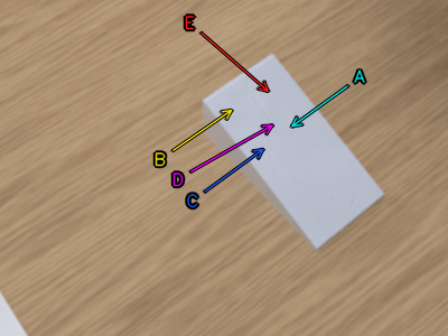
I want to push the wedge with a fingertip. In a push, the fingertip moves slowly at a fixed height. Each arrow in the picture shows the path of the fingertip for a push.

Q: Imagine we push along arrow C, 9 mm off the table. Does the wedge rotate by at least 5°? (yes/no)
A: no
